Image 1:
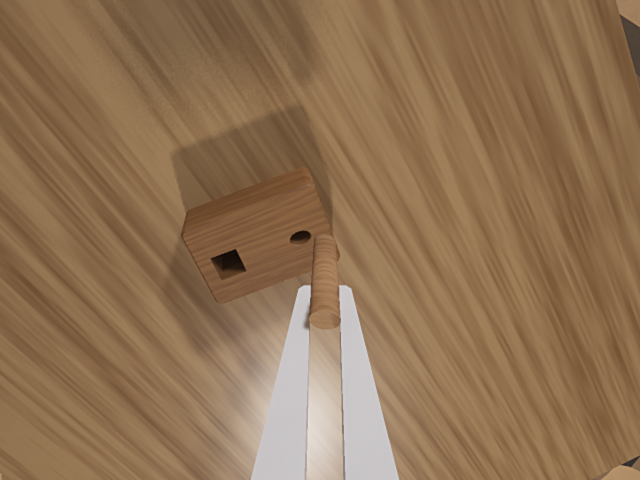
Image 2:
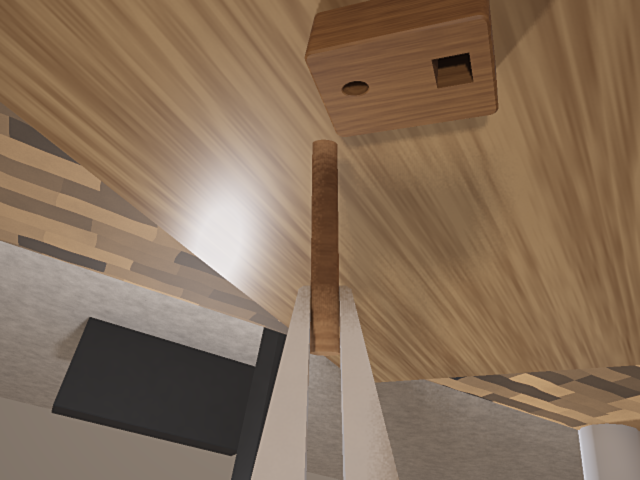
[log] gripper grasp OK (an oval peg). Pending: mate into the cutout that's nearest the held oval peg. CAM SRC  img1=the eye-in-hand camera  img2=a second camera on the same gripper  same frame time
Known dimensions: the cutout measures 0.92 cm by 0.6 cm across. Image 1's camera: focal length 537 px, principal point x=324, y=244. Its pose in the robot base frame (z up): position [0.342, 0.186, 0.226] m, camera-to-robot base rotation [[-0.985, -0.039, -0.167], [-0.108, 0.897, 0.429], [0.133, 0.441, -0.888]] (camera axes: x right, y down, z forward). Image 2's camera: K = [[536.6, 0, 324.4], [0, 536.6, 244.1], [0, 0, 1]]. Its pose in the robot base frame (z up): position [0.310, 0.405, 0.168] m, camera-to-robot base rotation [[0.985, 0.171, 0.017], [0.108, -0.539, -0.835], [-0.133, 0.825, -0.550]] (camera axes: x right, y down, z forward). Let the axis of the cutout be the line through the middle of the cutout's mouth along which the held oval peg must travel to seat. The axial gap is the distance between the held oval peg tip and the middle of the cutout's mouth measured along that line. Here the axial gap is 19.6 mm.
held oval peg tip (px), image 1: x=324, y=240
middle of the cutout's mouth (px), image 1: x=300, y=238
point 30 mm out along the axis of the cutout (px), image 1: x=307, y=272
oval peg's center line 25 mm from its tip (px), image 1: x=324, y=262
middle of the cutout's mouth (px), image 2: x=355, y=89
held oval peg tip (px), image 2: x=324, y=144
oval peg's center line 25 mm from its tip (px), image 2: x=324, y=210
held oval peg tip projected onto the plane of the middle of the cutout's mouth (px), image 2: x=332, y=104
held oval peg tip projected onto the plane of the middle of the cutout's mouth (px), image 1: x=318, y=220

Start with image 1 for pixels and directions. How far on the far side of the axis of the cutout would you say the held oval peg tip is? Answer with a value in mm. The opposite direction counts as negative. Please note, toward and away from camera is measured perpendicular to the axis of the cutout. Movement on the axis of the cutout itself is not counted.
-6

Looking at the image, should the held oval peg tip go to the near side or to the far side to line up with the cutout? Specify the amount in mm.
far side, 6 mm

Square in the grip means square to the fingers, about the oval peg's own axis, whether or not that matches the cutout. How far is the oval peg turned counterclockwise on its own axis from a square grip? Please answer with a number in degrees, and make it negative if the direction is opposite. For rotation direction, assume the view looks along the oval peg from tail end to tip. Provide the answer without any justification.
-7

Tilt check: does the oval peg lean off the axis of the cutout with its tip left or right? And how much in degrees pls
right, 5°

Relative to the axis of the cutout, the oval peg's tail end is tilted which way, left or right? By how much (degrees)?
left, 5°

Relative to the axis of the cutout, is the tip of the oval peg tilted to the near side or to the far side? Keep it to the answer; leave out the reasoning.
far side

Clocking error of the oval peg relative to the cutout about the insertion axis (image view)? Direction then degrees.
CW 27 deg

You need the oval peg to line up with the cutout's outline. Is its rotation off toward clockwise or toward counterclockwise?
It's off toward clockwise.
